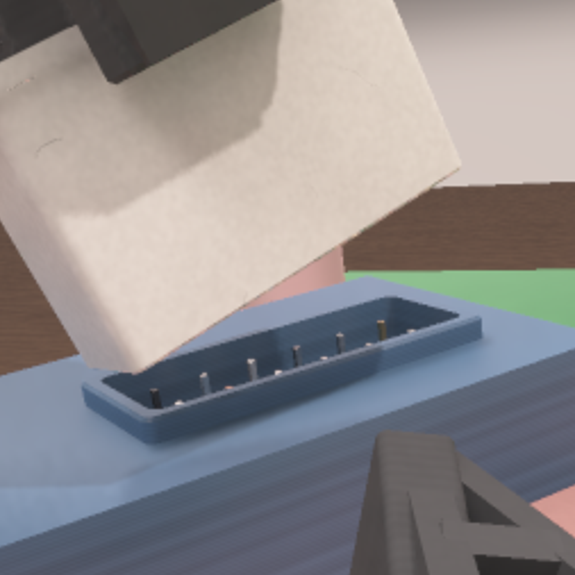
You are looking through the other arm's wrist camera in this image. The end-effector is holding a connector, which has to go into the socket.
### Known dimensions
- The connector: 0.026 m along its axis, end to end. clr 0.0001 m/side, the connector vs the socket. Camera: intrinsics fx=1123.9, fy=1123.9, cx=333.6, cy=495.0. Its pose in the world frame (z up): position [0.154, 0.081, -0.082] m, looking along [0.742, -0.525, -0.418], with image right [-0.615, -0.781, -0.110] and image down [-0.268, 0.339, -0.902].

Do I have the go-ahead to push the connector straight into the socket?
Not yet. Tilt the connector's rear end 19 degrees right, pivoting on its leading end. Shift the connector 13.3 mm away from the camera. Then slide it straight in.
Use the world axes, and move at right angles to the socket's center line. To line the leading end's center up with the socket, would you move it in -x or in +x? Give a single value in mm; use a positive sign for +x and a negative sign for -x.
11.3
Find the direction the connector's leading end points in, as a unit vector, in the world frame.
[-0.21, -0.26, -0.94]
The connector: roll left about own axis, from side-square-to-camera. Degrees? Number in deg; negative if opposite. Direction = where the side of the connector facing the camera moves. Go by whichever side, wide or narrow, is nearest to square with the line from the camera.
-25
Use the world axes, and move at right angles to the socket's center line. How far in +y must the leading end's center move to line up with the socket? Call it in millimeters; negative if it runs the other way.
-7.2
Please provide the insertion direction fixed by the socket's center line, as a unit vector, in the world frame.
[0.00, 0.00, -1.00]
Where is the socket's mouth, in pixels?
(285, 346)
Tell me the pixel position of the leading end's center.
(278, 266)
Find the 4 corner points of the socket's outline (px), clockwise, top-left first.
(96, 379), (390, 295), (465, 315), (153, 411)
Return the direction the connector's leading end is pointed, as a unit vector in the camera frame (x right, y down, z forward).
[0.43, 0.82, 0.37]
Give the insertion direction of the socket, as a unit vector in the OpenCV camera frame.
[0.11, 0.90, 0.42]
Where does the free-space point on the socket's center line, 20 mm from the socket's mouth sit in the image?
(260, 161)
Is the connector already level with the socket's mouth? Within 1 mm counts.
No
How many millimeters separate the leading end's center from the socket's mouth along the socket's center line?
12.0 mm
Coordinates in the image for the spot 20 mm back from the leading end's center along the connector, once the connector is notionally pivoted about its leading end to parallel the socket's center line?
(248, 43)
